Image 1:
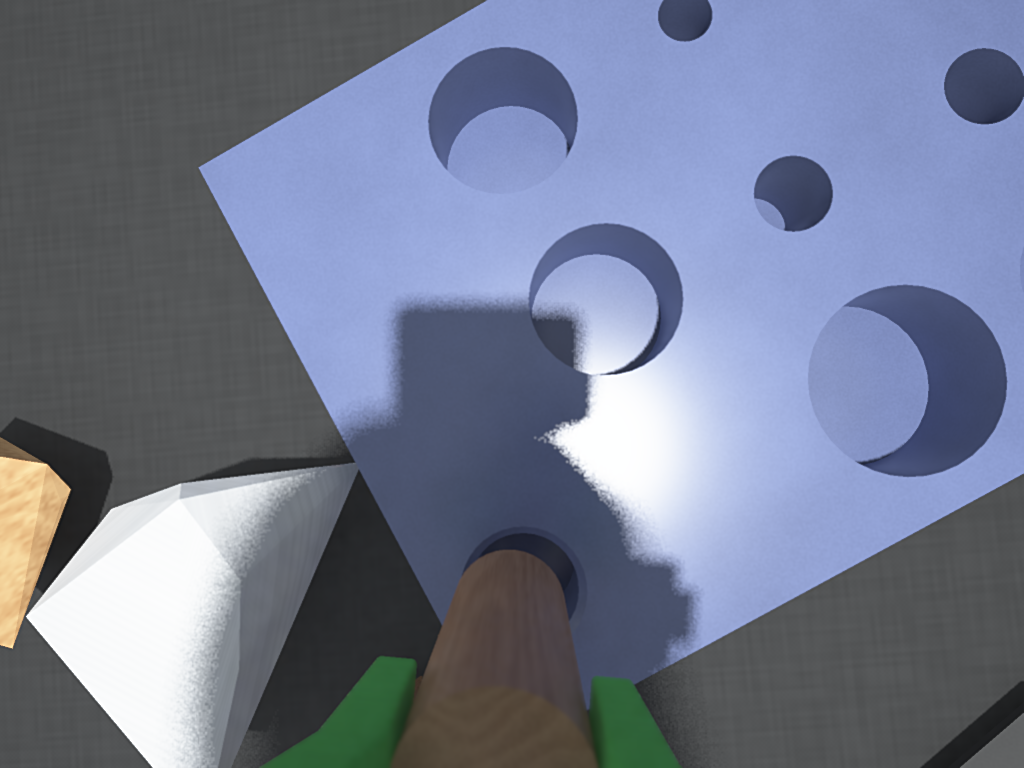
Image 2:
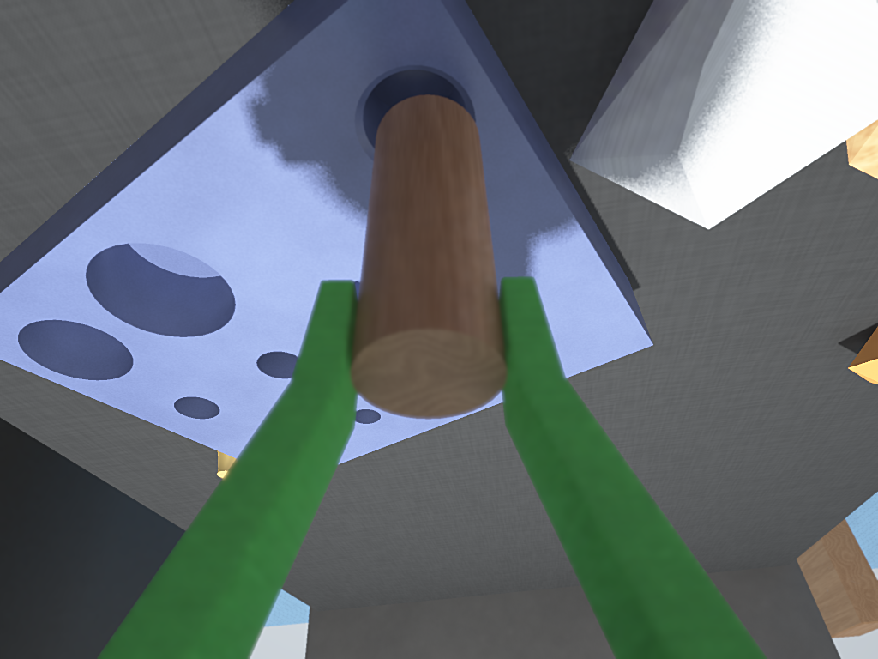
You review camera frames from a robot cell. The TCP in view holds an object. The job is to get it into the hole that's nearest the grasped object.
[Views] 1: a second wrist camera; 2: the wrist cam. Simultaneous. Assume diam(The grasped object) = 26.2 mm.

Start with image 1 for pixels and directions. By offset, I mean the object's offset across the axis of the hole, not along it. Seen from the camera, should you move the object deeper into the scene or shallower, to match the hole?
Shallower
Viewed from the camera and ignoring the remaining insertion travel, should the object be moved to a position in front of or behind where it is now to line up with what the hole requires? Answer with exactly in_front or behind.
in_front
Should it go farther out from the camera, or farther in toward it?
Farther in toward the camera, 1.1 mm.
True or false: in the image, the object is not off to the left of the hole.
False
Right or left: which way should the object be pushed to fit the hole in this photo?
It should be pushed to the right.
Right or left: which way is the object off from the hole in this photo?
It's off to the left.
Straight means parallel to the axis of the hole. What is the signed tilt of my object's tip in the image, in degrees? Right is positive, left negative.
-2°
